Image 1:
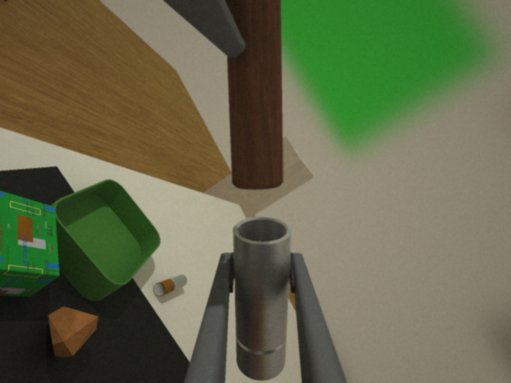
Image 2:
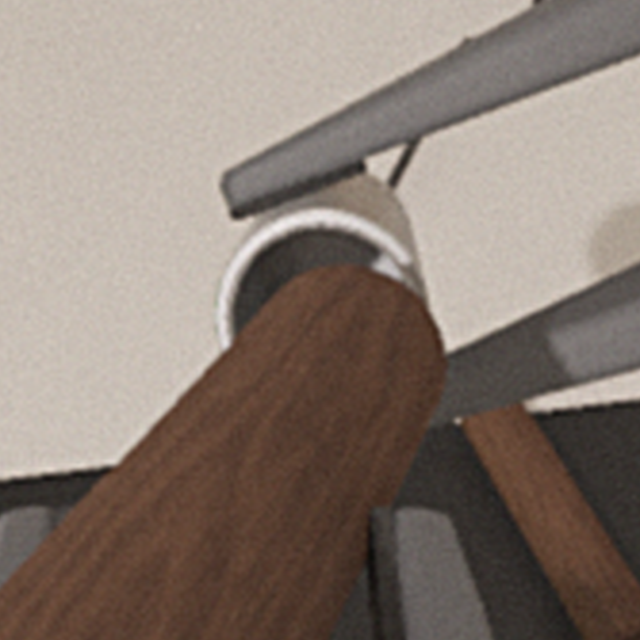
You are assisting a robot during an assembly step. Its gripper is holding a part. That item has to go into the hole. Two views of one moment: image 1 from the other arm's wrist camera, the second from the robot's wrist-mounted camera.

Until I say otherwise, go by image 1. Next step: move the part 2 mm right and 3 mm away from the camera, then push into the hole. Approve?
Not yet. Swing the part's back end 11° towards the camera, pivoting on its tip. Then make that move, and slide it straight in.
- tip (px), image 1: (257, 186)
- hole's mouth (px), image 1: (262, 228)
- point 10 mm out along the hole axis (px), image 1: (262, 205)
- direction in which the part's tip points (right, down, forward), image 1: [0.03, 0.99, 0.16]
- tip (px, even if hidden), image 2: (351, 355)
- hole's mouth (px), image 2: (321, 317)
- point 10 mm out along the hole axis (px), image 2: (319, 332)
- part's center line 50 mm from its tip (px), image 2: (230, 534)
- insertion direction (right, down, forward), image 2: [0.11, -0.06, 0.99]
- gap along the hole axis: 19 mm
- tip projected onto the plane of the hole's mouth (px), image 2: (352, 324)
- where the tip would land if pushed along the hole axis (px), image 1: (257, 231)
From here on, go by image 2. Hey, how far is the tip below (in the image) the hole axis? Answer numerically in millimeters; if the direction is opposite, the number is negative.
+1
